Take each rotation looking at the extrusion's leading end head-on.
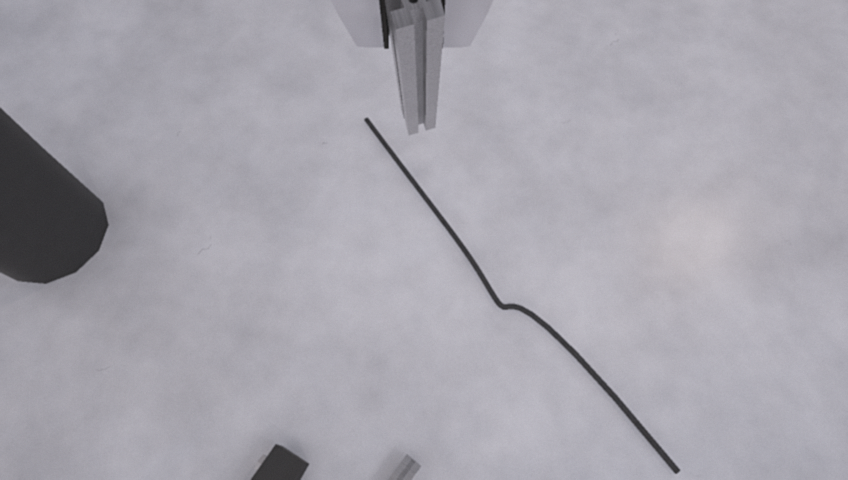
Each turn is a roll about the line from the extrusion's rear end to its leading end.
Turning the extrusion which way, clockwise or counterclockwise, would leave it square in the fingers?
Counterclockwise
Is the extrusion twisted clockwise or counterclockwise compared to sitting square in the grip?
Clockwise
